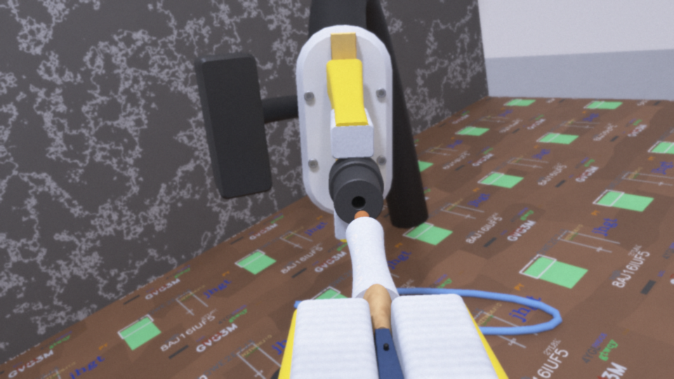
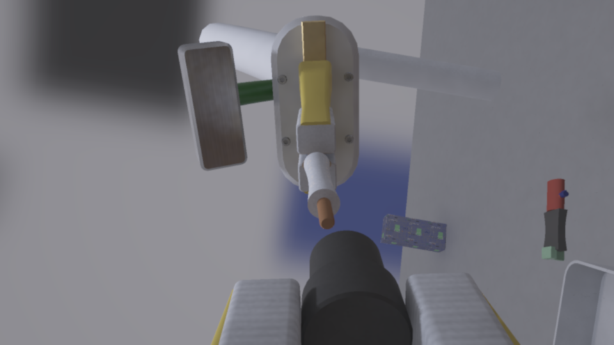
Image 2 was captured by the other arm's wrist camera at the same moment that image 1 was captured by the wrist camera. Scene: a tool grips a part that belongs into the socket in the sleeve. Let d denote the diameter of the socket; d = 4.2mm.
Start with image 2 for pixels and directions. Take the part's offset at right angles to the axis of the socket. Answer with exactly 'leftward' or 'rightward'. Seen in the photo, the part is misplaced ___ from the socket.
leftward

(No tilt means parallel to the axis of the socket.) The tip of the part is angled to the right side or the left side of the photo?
It is angled to the right side.

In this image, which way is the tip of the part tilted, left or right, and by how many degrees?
Right, 2 degrees
